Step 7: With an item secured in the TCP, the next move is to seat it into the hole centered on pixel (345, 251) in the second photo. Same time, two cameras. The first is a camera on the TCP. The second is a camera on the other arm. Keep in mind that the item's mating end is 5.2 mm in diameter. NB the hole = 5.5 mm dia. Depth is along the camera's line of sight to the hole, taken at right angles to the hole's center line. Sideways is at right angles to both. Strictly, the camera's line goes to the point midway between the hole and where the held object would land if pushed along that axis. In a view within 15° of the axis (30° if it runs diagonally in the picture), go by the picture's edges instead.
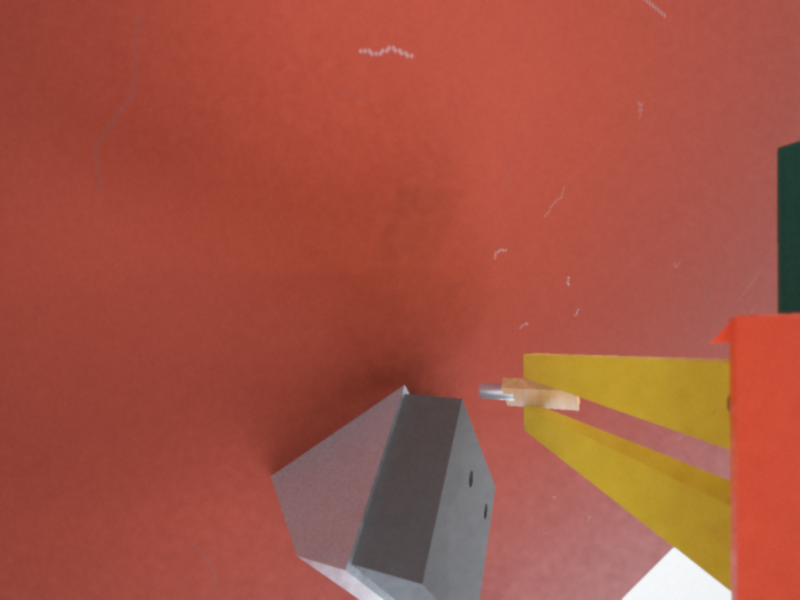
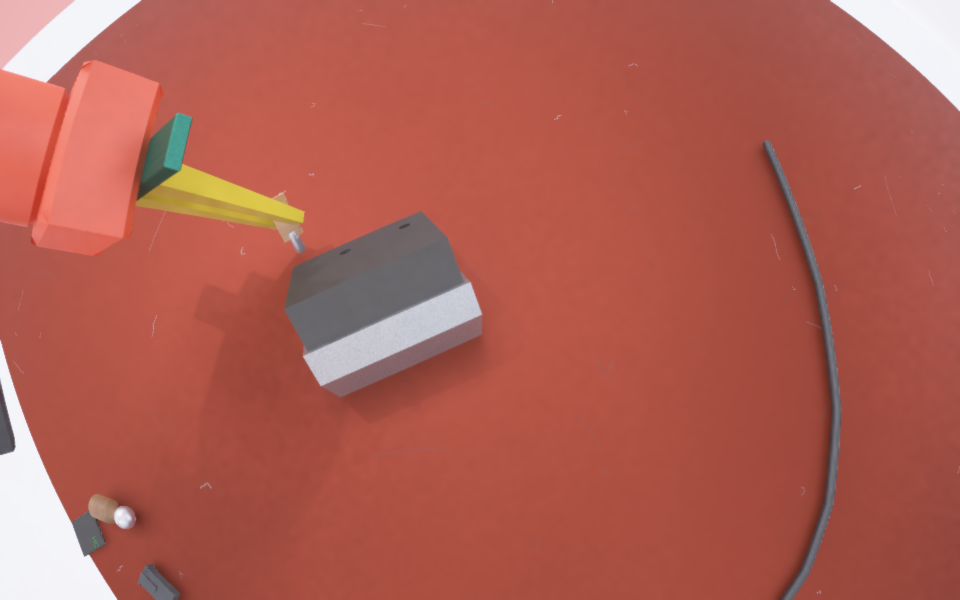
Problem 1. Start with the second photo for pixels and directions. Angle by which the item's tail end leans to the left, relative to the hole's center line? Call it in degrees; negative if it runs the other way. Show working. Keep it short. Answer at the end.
Leading end at (301, 251)
20 mm back along its center line: (282, 215)
If it were straight, that would be at (285, 214)
The difference has a component of 2.4 px to the left
At about 2.07 px/mm, that's 2.4 / 2.07 = 1.2 mm
Its tail end leans asin(1.2 / 20) = 3° that way, so its leading end points to the right
Answer: 3
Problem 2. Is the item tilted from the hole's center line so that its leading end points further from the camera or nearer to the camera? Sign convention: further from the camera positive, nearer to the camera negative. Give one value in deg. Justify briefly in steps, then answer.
If it were straight, the item would be seen about 77° from end-on
It's seen about 77° from end-on
Its tail end leans 77 - 77 = 0°
Answer: 0
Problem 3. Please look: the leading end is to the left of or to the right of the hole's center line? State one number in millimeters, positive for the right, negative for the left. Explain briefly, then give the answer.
Leading end at (301, 251), hole at (345, 251)
Gap along the axis ≈ 3.6 mm
Pushed straight in, it lands at (304, 257)
Its miss has a component of 38.9 px to the left
Scale that way ≈ 2.12 px/mm
Offset = 38.9 / 2.12 = 18.3 mm
Answer: -18.3
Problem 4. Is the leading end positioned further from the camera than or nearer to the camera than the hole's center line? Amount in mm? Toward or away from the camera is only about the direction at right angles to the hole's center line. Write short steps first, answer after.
The second photo: leading end at (301, 251), hole at (345, 251)
The first photo: leading end at (480, 390), hole at (471, 478)
Let g be the gap along the axis, d the offset away from the second photo's camera, and s the offset to the right in the second photo
s ≈ -18.4 mm
In the second photo it looks 9.5 mm out along the axis: 0.97 g + 0.26 d + 0.01 s = 9.5
In the first photo it looks -27.8 mm across the axis (down is positive): -0.97 d + 0.25 s = -27.8
Solving: g = 3.6 mm, d = 23.9 mm
Answer: 23.9 mm further
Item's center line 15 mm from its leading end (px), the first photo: (526, 392)
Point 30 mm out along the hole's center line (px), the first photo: (567, 494)
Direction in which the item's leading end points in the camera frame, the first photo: [-0.88, 0.04, 0.47]
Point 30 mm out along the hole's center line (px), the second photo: (318, 190)
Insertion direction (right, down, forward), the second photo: [0.30, 0.84, 0.45]
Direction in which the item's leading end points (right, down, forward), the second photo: [0.35, 0.81, 0.47]
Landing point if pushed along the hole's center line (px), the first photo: (470, 389)
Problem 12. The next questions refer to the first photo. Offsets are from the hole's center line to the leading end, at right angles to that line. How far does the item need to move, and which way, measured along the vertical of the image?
28.7 mm toward the bottom
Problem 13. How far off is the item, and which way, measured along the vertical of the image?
28.7 mm toward the top
